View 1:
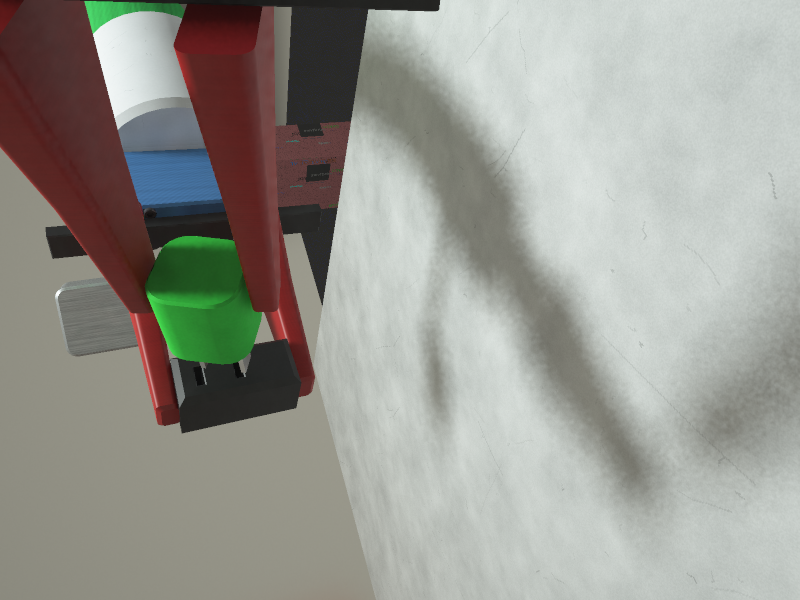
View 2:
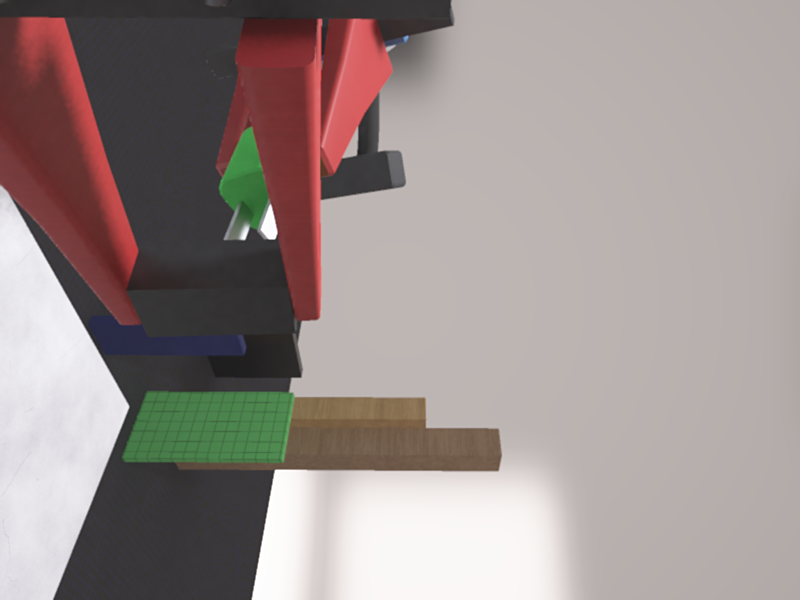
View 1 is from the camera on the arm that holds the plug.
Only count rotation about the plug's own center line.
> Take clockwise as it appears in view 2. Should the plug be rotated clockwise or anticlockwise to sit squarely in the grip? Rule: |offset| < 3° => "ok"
clockwise

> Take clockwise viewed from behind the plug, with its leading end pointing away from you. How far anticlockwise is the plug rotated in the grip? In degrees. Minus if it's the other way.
-9

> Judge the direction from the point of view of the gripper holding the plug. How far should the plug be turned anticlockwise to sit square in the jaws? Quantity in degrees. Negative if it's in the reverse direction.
9

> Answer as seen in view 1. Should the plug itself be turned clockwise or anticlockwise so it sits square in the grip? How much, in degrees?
anticlockwise, 9°

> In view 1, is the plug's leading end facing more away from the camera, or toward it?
away
